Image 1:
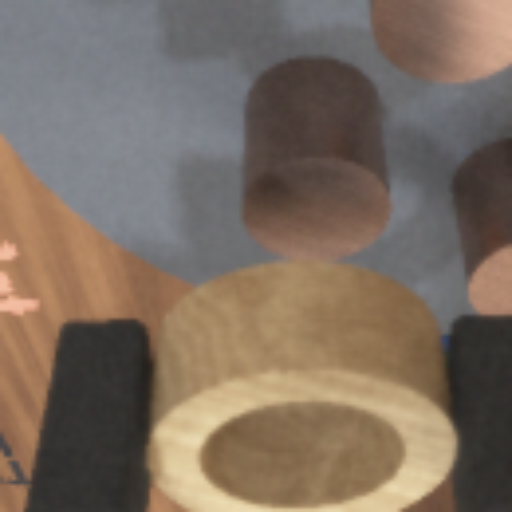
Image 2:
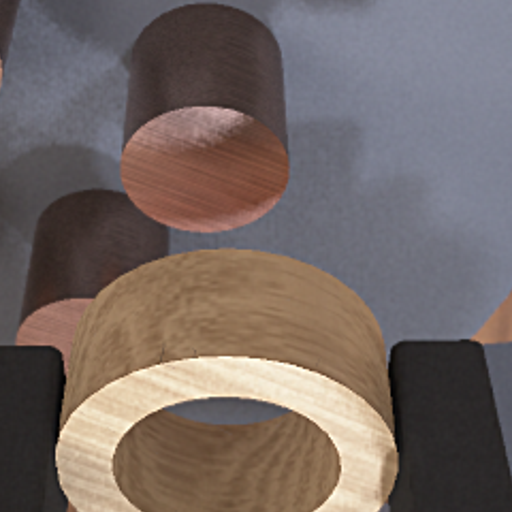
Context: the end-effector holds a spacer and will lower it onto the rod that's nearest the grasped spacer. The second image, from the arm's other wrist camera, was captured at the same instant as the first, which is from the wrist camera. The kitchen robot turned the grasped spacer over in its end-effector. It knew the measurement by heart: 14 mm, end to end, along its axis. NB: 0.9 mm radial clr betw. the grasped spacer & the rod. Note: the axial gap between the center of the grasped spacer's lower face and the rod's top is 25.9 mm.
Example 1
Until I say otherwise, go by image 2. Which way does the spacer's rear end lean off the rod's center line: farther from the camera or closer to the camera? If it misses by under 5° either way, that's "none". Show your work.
Leading end at x=228, y=359
10 mm back along its center line: x=227, y=435
If it were straight, that would be at x=228, y=437
The difference has a component of 1.8 px closer to the camera
At about 5.91 px/mm, that's 1.8 / 5.91 = 0.3 mm
Its rear end leans asin(0.3 / 10) = 2° that way, so its leading end points farther from the camera
=> none

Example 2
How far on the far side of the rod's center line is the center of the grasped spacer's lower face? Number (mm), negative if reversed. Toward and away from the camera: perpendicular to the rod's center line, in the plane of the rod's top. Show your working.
Image 2: leading end at x=228, y=359, rod at x=204, y=172
Image 1: leading end at x=298, y=349, rod at x=316, y=211
Let g be the gap along the axis, d the offset away from image 2's camera, and s the offset to the right in image 2
s ≈ 2.9 mm
In image 2 it looks 20.1 mm out along the axis: 0.67 g + 0.74 d - 0.01 s = 20.1
In image 1 it looks 16.2 mm out along the axis: 0.72 g - 0.69 d - 0.03 s = 16.2
Solving: g = 26.1 mm, d = 3.6 mm
=> +3.6

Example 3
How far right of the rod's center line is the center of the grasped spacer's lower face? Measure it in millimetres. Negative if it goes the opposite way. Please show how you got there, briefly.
Leading end at x=228, y=359, rod at x=204, y=172
Gap along the axis ≈ 25.9 mm
Pushed straight on, it lands at x=227, y=193
Its miss has a component of 23.1 px right
Scale that way ≈ 8.11 px/mm
Offset = 23.1 / 8.11 = 2.8 mm
=> +2.8

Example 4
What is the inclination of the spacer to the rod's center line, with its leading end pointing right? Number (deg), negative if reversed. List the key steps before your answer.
Leading end at x=228, y=359
10 mm back along its center line: x=227, y=435
If it were straight, that would be at x=228, y=437
The difference has a component of 1.7 px left
At about 9.9 px/mm, that's 1.7 / 9.9 = 0.2 mm
Its rear end leans asin(0.2 / 10) = 1° that way, so its leading end points right
=> +1
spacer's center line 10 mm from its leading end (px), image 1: x=301, y=425
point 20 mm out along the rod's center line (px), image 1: x=320, y=328
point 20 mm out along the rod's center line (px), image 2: x=202, y=295
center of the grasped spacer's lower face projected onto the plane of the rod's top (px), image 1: x=295, y=193

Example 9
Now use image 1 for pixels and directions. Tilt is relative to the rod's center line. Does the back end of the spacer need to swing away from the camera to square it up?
No

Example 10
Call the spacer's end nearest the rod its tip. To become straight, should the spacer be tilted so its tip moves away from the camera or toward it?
It should be tilted so its tip moves away from the camera.
